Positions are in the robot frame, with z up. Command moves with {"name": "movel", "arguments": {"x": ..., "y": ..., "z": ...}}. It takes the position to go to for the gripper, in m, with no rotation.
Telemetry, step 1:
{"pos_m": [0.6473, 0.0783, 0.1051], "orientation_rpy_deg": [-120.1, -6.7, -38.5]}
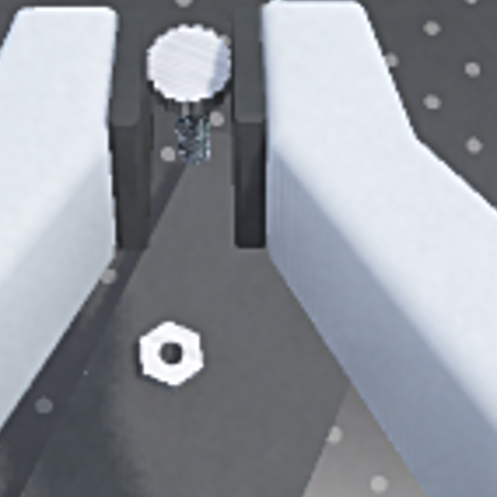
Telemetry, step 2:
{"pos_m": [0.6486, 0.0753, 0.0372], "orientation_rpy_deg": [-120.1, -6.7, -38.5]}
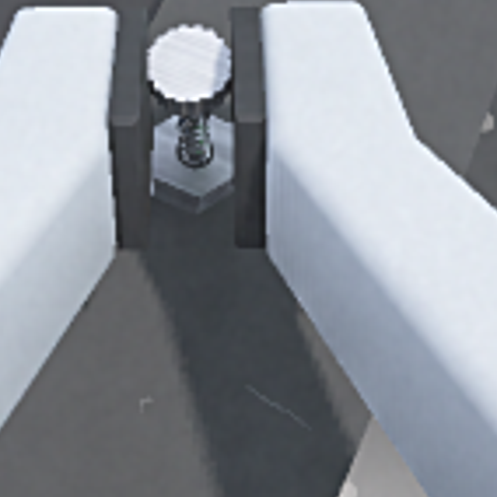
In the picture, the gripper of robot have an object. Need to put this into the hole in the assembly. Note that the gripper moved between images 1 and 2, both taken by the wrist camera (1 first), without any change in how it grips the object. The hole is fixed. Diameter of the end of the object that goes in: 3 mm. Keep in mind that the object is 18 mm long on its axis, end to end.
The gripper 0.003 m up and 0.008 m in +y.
{"name": "movel", "arguments": {"x": 0.6486, "y": 0.0833, "z": 0.0402}}
